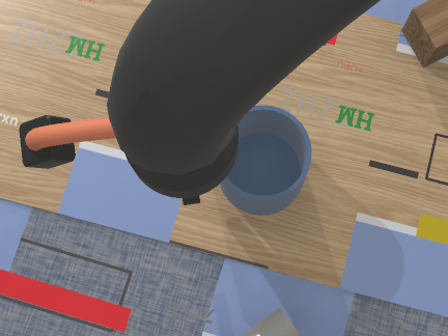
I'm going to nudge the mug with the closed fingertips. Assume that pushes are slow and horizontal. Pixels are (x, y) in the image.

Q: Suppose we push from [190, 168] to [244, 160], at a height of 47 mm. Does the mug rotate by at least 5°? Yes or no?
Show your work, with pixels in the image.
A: In the image, it goes mostly right.
The center of mass is at [256, 159].
The push's line passes through the center of mass.
Pushing right, through the center of mass, slides it with almost no turn.
Answer: No
